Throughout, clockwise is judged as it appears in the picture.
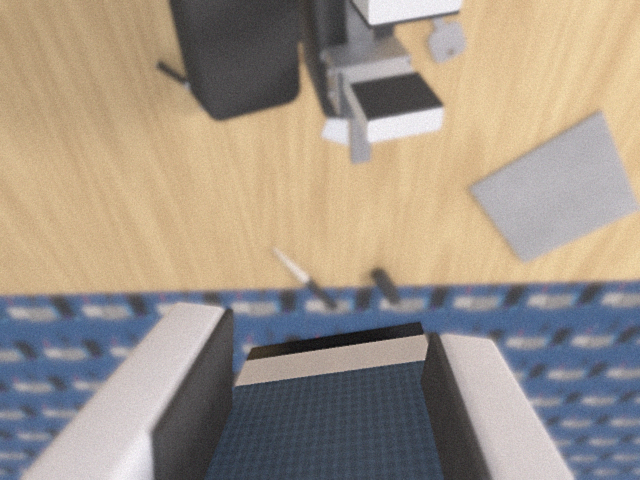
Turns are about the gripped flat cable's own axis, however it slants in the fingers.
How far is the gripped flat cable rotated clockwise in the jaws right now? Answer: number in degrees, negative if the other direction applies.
-18
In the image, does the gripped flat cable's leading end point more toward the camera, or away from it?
away
